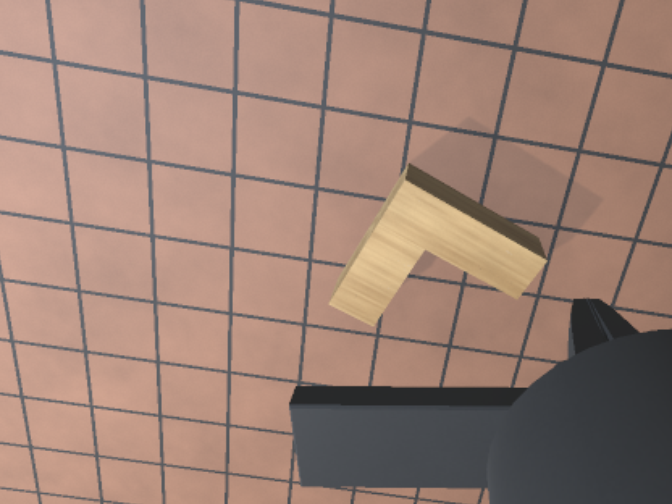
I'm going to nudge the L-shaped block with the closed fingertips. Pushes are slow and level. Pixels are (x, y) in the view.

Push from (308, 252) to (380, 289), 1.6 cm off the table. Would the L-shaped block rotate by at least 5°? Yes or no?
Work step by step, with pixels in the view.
In the view, it goes mostly right.
The center of mass is at (428, 244).
The push's line passes below the center of mass.
Pushing right, below the center of mass, turns it counterclockwise.
Answer: Yes
